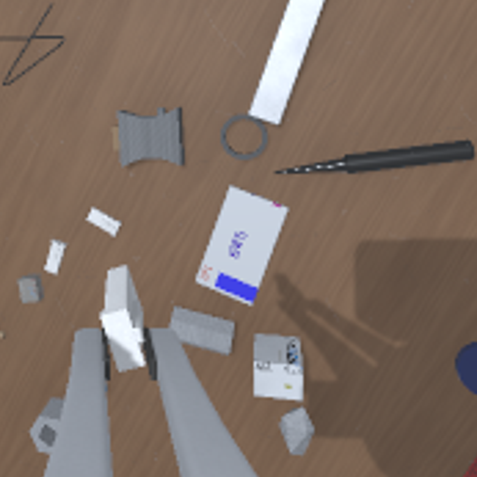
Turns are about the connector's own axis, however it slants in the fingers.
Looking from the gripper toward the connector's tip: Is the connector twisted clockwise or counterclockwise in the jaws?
Counterclockwise
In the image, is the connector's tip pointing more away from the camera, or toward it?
Away
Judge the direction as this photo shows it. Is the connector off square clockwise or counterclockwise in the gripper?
Counterclockwise
